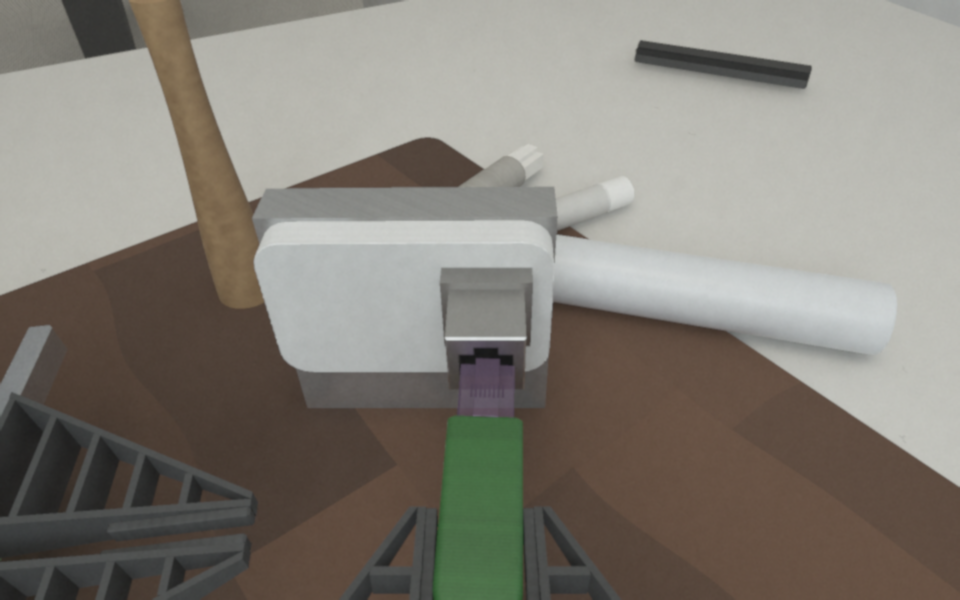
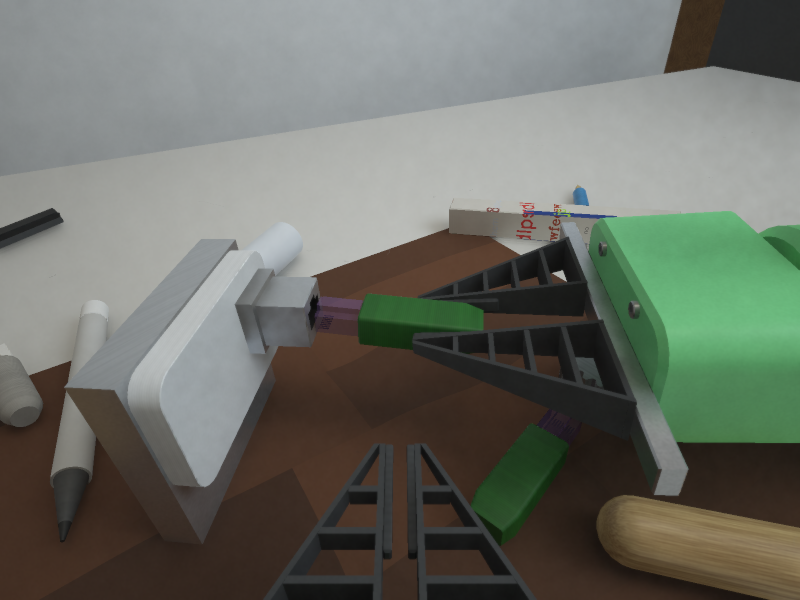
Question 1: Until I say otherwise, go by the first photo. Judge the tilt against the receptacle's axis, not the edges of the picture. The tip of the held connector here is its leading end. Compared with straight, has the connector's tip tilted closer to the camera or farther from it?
Closer to the camera.
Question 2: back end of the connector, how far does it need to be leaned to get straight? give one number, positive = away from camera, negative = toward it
-4°
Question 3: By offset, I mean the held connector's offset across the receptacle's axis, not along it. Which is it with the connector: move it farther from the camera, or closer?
Move it closer to the camera, 1.0 mm.
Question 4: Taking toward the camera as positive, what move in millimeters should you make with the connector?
1.0 mm
